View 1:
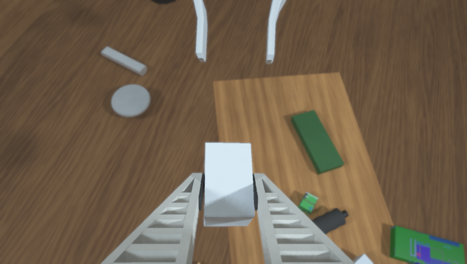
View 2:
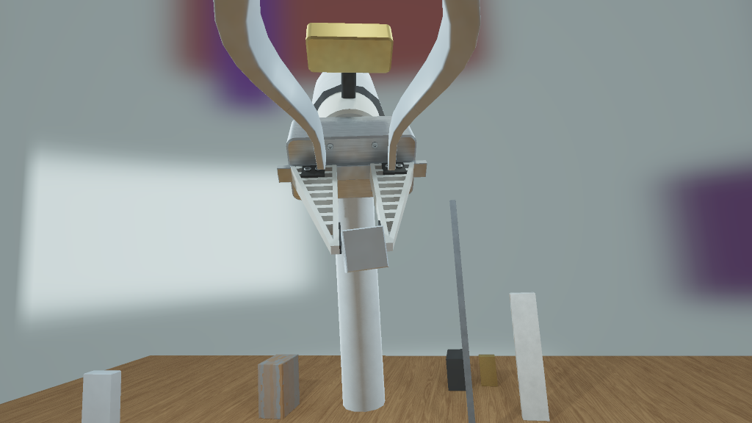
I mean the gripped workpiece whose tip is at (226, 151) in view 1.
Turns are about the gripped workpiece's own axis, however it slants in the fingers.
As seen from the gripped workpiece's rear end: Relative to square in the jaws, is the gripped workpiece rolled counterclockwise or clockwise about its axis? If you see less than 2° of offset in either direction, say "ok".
Clockwise
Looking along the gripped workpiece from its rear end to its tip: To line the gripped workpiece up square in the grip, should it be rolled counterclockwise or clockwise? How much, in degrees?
Counterclockwise, 4°
